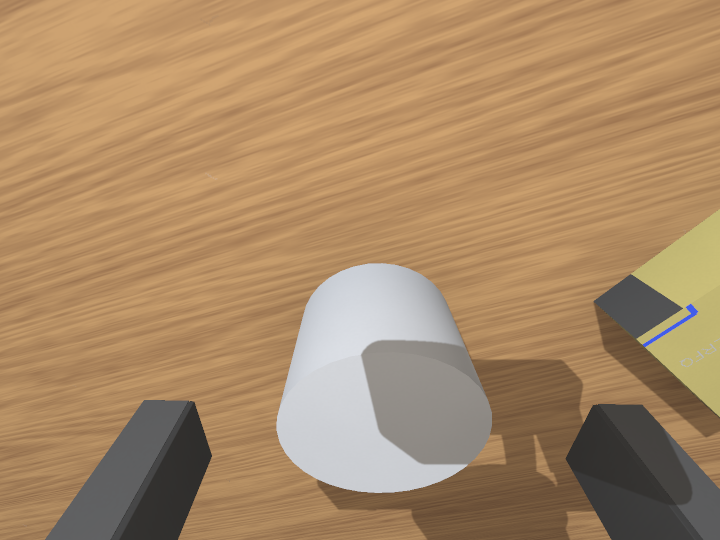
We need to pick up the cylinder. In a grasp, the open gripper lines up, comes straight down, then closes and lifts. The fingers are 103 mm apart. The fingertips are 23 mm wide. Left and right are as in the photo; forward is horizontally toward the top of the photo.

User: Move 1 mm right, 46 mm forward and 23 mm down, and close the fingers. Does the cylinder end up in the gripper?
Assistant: No

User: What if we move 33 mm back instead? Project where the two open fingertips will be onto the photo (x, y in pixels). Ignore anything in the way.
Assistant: [227, 495] and [545, 497]

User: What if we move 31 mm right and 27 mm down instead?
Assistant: [325, 358] and [618, 361]

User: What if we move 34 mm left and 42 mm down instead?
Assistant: [162, 332] and [427, 335]

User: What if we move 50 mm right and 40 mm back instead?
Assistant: [380, 507] and [687, 509]

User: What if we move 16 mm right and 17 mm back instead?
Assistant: [271, 466] and [612, 469]

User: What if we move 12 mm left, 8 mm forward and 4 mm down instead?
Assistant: [160, 398] and [536, 401]
